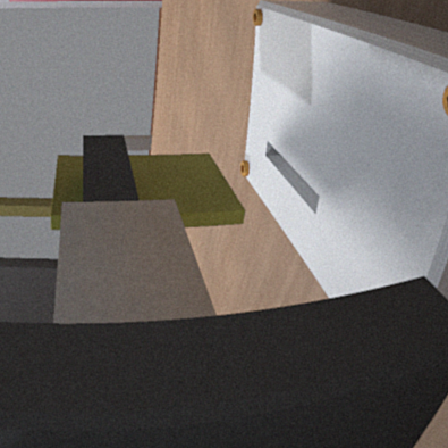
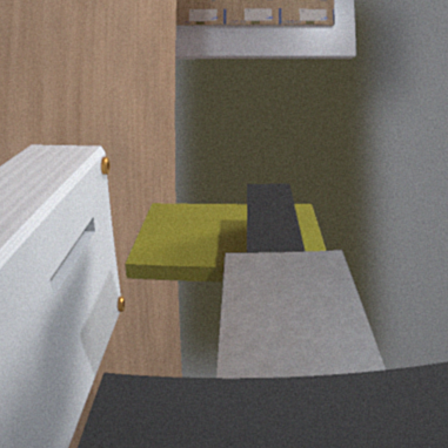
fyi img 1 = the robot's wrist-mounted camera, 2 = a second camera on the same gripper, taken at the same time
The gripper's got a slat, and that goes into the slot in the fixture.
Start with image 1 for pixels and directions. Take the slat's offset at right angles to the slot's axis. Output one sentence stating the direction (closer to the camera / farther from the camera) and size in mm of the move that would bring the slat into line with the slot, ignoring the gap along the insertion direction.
Move it 5.5 mm closer to the camera.

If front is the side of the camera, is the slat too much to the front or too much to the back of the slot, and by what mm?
Too much to the back, 5.5 mm.

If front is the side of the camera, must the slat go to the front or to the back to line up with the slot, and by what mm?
To the front, 5.5 mm.

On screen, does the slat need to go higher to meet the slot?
Yes
